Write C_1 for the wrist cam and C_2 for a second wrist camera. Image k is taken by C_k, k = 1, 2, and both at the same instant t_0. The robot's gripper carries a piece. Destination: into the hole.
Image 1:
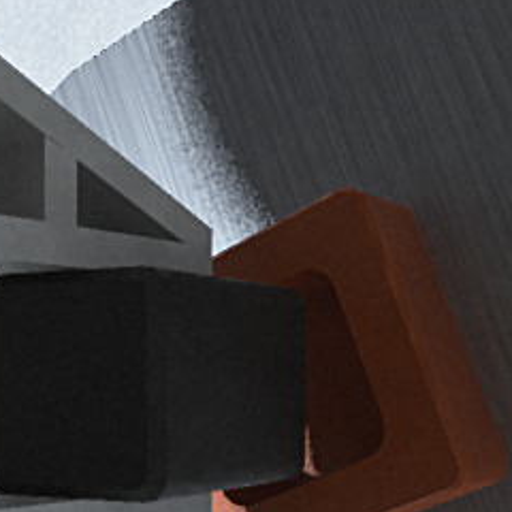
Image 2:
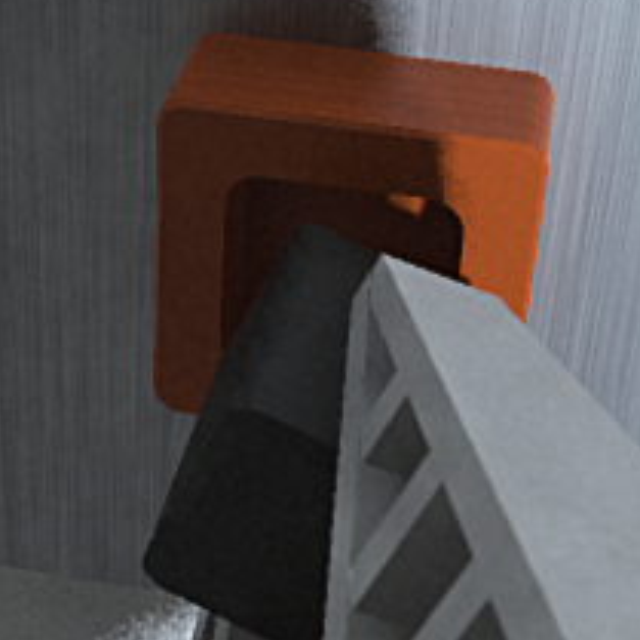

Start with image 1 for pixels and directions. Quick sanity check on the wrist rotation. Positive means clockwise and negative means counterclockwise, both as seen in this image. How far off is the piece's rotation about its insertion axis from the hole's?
22°
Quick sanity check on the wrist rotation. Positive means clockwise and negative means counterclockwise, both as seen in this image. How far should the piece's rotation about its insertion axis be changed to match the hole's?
-22°
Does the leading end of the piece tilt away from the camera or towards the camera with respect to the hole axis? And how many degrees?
away, 1°
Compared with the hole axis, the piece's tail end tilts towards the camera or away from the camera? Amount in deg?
towards, 1°
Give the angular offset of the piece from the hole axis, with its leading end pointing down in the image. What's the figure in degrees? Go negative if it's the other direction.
0
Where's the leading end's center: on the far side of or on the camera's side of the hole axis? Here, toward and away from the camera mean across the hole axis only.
far side
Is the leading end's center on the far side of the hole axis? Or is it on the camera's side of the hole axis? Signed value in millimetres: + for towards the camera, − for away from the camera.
-2
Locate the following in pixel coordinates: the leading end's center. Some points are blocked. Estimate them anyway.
[228, 383]
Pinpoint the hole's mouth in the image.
[275, 389]
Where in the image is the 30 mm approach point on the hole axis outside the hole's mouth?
[22, 393]
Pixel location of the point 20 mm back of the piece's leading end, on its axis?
[67, 384]
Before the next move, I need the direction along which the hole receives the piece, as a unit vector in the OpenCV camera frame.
[0.49, 0.00, 0.87]
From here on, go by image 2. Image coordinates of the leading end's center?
[356, 342]
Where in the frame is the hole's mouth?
[338, 289]
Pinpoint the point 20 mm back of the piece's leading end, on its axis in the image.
[299, 553]
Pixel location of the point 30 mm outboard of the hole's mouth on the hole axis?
[249, 617]
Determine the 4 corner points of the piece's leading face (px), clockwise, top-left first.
[310, 225], [490, 316], [399, 452], [229, 366]
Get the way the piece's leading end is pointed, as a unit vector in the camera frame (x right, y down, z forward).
[0.18, -0.46, 0.87]
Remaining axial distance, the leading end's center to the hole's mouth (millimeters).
4 mm
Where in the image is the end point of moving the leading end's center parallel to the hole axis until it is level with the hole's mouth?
[364, 310]
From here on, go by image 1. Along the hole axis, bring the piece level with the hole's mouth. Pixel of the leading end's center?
[251, 383]
